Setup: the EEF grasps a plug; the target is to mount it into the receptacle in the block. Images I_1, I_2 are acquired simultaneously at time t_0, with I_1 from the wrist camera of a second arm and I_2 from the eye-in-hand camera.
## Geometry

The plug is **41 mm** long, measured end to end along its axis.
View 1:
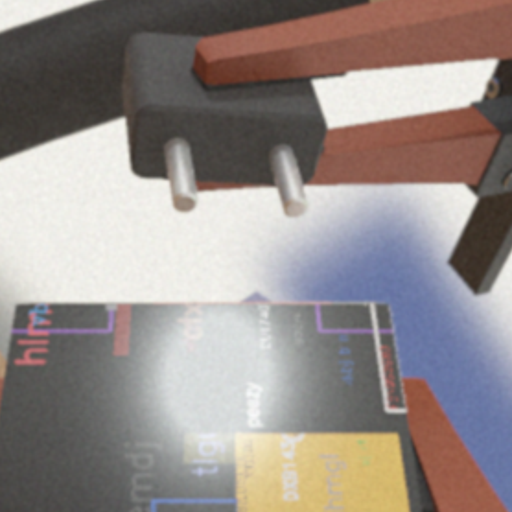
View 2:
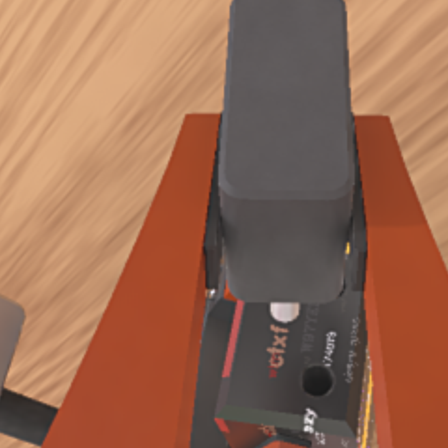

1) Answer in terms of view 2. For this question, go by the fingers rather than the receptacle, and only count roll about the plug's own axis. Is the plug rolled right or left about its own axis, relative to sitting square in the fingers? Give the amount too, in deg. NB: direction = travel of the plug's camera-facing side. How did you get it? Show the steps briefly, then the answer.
Across its tip, its midline runs from [272, 256] to [298, 257]
Square in the fingers, that would run from [272, 256] to [298, 257]
So it's rolled about 0°
=> 0°

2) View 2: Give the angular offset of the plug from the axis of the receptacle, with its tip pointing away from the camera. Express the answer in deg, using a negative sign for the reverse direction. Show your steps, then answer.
If it were straight, the plug would be seen about 26° from end-on
It's seen about 31° from end-on
Its back end leans 31 - 26 = 5° away from the camera, so its tip points toward the camera
=> -5

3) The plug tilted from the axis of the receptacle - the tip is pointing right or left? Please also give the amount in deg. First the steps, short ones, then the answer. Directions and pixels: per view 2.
Tip at [285, 256]
30 mm back along its center line: [286, 138]
If it were straight, that would be at [262, 157]
The difference has a component of 27.1 px right
At about 7.57 px/mm, that's 27.1 / 7.57 = 3.6 mm
Its back end leans asin(3.6 / 30) = 7° that way, so its tip points left
=> Left, 7°

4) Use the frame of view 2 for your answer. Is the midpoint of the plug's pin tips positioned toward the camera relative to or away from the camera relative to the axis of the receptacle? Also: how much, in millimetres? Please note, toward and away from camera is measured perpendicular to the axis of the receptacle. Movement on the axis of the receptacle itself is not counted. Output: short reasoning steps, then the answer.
View 2: tip at [285, 256], receptacle at [324, 330]
View 1: tip at [241, 207], receptacle at [246, 368]
Let g be the gap along the axis, d the offset away from view 2's camera, and s the offset to the right in view 2
s ≈ -4.0 mm
In view 2 it looks 12.3 mm out along the axis: 0.37 g + 0.93 d + 0.03 s = 12.3
In view 1 it looks 27.0 mm out along the axis: 0.82 g + 0.22 d - 0.54 s = 27.0
Solving: g = 29.9 mm, d = 1.5 mm
=> Away, 1.5 mm

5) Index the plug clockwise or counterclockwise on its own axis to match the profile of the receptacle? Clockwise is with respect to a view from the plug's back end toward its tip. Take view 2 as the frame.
Clockwise

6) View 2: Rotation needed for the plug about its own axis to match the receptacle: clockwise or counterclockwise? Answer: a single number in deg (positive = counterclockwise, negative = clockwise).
-9

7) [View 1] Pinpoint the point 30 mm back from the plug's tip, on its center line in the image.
[219, 105]

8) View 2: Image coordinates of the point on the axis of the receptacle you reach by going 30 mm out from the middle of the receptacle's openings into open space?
[312, 260]

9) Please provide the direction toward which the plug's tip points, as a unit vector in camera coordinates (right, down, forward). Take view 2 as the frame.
[0.01, 0.62, 0.78]

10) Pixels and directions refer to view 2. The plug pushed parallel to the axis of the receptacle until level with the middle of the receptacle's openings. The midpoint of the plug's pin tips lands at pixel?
[301, 326]

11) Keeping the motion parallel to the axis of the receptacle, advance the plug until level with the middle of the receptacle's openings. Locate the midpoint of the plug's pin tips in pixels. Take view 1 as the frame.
[246, 351]

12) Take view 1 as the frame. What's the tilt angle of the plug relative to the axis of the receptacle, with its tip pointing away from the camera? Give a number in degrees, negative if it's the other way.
-5

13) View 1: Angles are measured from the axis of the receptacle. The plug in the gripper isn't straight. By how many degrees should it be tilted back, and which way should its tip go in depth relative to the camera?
5°, tip away from the camera
